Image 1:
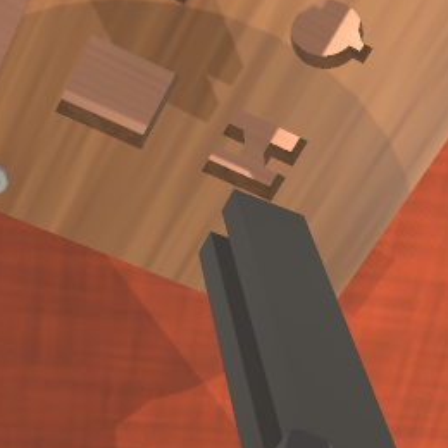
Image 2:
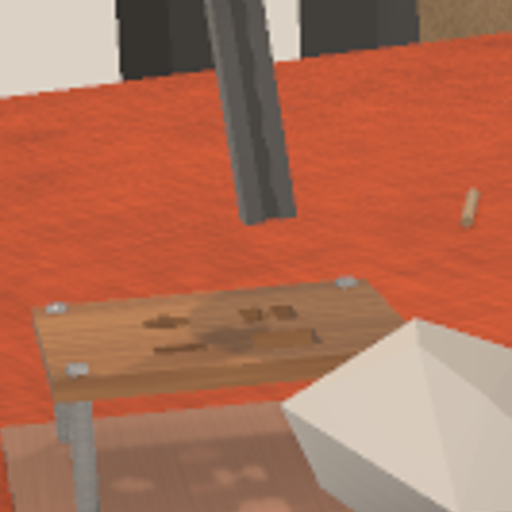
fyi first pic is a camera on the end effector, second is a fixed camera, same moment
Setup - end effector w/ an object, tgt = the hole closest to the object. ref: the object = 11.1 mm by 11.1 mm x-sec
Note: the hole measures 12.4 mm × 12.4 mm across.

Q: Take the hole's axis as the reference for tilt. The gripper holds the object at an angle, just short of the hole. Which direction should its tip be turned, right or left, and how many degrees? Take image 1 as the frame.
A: Right, 8 degrees
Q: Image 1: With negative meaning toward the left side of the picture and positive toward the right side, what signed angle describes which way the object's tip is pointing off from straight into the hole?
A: -8°
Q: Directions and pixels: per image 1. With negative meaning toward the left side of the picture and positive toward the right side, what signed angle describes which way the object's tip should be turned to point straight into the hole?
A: +8°
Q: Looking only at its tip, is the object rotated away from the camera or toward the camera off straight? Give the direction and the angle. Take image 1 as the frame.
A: Away from the camera, 2°
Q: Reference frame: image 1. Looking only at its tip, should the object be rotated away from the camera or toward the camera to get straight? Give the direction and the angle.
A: Toward the camera, 2°
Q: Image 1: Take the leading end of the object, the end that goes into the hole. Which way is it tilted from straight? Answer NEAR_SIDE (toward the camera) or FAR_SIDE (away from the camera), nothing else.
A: FAR_SIDE
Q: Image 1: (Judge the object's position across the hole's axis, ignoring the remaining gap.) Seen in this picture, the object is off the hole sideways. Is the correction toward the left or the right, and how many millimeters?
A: Toward the right, 1.0 mm
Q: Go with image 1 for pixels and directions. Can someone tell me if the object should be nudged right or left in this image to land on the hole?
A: It should be nudged right.
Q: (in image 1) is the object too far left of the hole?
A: yes
